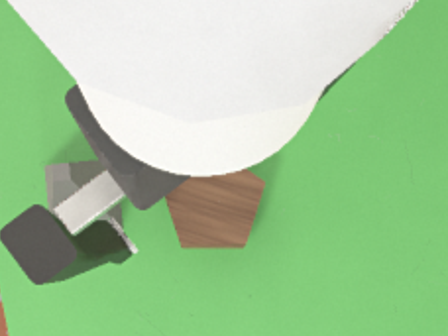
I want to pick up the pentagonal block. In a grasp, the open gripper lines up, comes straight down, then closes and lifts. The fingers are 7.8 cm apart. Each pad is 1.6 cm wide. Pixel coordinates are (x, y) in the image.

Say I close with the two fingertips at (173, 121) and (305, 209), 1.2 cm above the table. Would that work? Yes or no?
Yes
